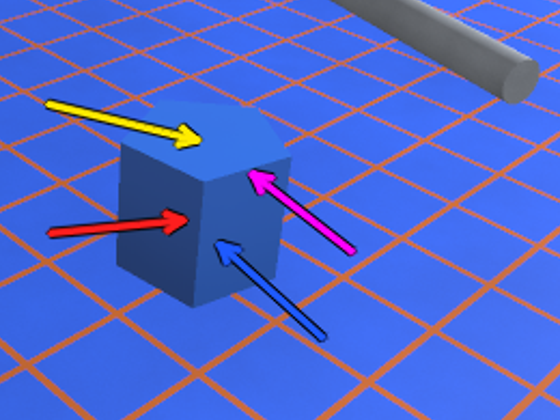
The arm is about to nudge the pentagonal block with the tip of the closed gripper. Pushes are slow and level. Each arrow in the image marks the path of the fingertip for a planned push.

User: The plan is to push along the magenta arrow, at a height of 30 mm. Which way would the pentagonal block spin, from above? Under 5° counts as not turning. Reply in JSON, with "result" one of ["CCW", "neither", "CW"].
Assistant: {"result": "CCW"}
